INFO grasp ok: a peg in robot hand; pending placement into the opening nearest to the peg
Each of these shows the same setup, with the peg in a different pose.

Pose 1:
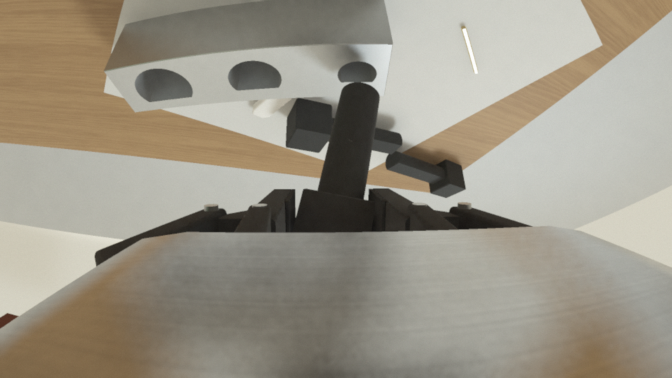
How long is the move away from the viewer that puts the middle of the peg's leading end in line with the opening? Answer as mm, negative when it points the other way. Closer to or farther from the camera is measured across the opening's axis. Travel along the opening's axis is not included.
-2.5
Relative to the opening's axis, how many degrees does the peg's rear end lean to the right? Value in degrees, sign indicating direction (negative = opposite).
-12
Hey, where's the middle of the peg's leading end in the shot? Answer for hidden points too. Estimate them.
[360, 95]

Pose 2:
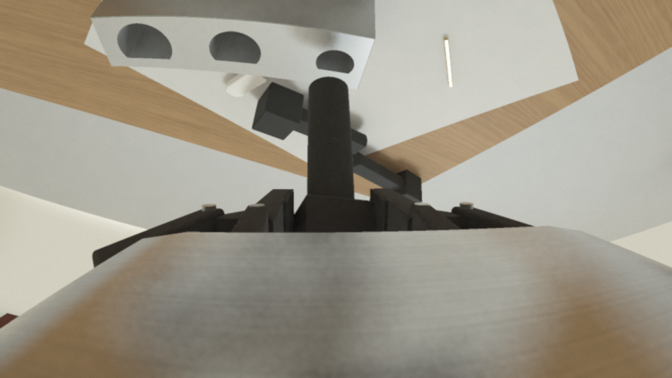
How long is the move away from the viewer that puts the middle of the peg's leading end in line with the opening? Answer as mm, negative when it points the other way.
0.3
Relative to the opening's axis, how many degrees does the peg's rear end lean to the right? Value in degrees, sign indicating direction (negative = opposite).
5
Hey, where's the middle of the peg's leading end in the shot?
[328, 88]

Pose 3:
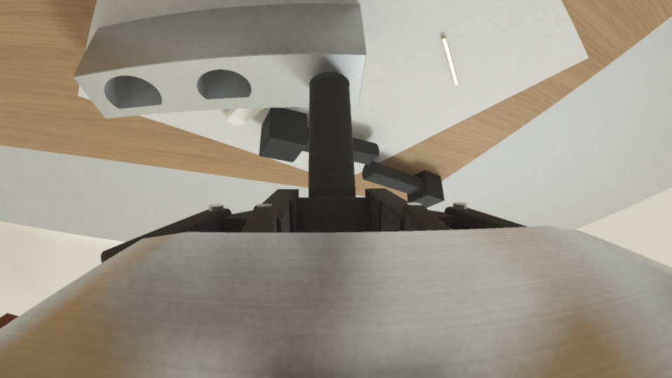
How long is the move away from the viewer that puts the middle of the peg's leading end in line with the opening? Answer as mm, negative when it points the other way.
0.0
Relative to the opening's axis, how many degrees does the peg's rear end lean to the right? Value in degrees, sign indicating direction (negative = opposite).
0
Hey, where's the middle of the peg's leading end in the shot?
[329, 88]

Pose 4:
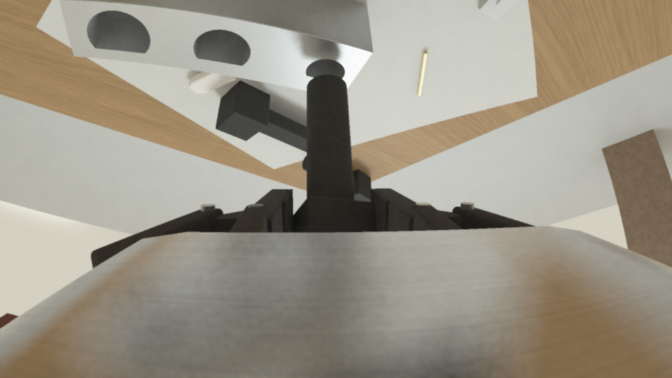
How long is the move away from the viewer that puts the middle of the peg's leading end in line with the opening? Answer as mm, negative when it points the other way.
2.4
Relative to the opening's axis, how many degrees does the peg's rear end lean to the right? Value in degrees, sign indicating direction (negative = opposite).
1
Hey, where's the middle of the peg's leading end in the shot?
[326, 86]

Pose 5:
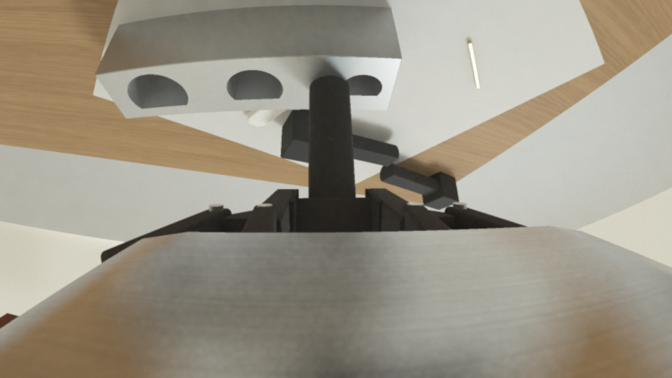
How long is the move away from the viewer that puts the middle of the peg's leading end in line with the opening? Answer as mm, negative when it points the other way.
2.7
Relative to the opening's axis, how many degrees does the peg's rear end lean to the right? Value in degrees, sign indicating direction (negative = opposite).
0
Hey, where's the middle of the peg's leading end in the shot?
[329, 87]

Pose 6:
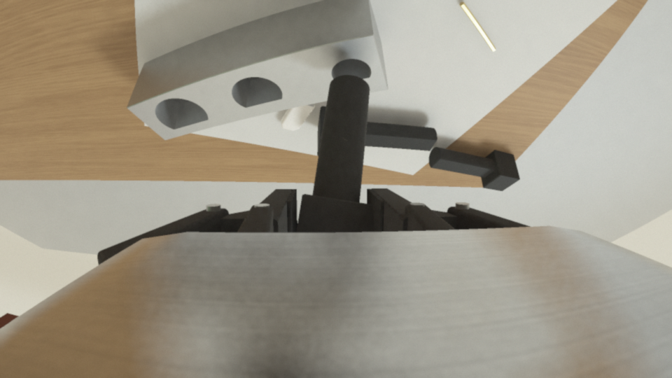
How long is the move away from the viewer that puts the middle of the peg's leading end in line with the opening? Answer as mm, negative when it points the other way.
1.4
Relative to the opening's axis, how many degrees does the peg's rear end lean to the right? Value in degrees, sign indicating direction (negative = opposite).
-8
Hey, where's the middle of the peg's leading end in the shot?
[349, 86]

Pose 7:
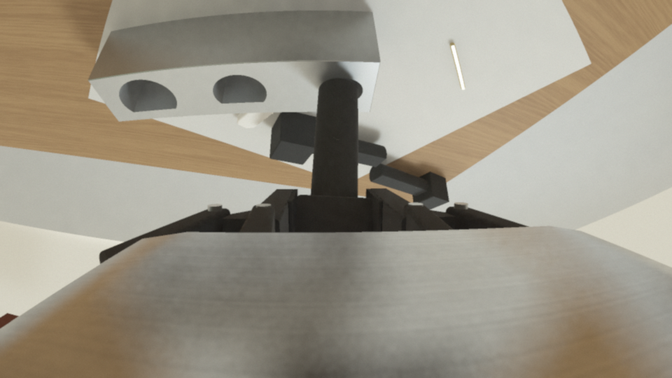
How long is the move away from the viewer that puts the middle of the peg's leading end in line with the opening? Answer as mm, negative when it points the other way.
4.6
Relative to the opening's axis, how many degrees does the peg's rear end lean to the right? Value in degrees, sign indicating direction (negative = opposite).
-3
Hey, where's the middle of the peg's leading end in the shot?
[338, 90]

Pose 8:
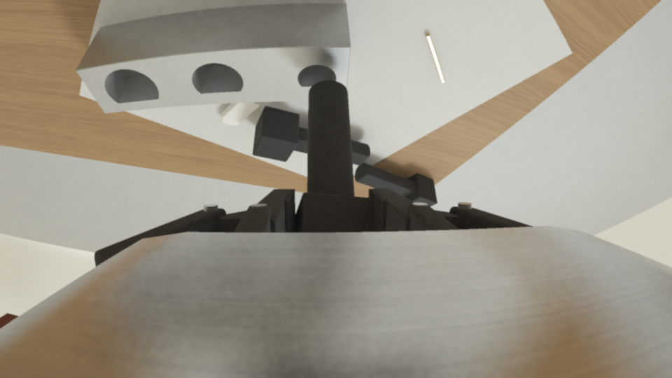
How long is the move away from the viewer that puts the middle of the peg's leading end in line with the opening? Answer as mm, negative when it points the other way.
1.1
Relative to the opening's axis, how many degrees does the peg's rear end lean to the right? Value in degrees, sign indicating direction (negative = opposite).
0
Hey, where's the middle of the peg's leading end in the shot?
[328, 92]
